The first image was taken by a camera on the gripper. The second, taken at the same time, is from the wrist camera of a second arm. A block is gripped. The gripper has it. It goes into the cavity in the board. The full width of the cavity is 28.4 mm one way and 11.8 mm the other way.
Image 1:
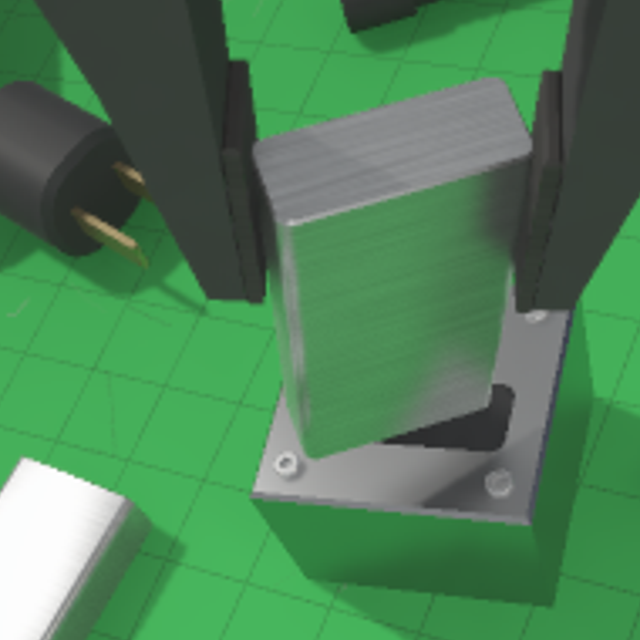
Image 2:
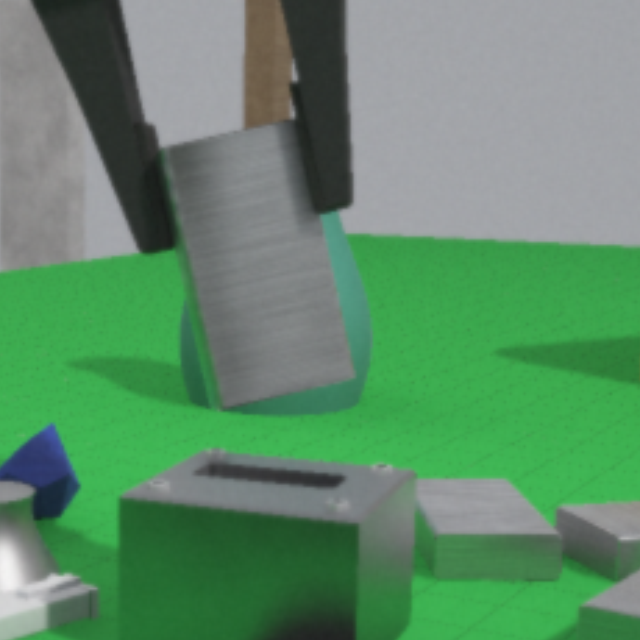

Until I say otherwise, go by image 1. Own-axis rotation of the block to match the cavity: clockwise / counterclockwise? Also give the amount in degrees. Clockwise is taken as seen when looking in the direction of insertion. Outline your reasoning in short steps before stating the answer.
Across its lower end, its midline runs from (295, 430) to (480, 374)
Matched to the cavity, that would run from (293, 382) to (484, 421)
So it's rolled about 32° counterclockwise
So: clockwise, 32°
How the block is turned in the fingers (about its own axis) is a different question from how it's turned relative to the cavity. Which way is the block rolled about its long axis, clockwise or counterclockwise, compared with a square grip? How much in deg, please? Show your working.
Across its lower end, its midline runs from (295, 430) to (480, 374)
Square in the fingers, that would run from (290, 399) to (486, 405)
So it's rolled about 21° counterclockwise
So: counterclockwise, 21°
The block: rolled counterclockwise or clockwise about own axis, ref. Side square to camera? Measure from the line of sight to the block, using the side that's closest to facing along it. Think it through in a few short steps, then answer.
Across its lower end, its midline runs from (295, 430) to (480, 374)
Square to the camera, that would run from (290, 400) to (486, 404)
So it's rolled about 20° counterclockwise
So: counterclockwise
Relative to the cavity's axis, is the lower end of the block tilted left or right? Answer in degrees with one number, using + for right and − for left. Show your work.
Lower end at (388, 402)
50 mm back along its center line: (393, 148)
If it were straight, that would be at (273, 130)
The difference has a component of 103.9 px right
At about 10.03 px/mm, that's 103.9 / 10.03 = 10.4 mm
Its top leans asin(10.4 / 50) = 12° that way, so its lower end points left
So: -12
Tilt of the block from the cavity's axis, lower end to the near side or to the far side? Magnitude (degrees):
far side, 8°
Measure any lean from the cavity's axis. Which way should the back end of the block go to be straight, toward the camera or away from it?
Away from the camera, by 8°.
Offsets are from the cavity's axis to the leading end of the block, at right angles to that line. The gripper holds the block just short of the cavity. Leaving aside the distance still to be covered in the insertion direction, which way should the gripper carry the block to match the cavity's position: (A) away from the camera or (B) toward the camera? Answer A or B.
A
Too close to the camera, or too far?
Too close.
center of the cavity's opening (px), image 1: (419, 412)
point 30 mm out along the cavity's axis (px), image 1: (371, 287)
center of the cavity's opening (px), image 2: (269, 475)
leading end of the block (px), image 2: (282, 393)
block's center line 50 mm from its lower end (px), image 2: (226, 136)
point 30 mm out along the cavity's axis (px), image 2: (273, 318)
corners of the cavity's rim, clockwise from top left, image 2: (188, 474), (210, 462), (351, 475), (333, 489)
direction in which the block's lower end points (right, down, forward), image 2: [0.22, 0.97, 0.08]
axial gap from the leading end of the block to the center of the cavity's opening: 14.5 mm
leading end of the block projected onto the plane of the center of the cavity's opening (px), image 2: (280, 467)
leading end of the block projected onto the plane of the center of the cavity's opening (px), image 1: (410, 455)
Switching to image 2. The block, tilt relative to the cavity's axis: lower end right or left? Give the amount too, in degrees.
right, 14°
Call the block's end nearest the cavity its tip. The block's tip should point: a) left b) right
a
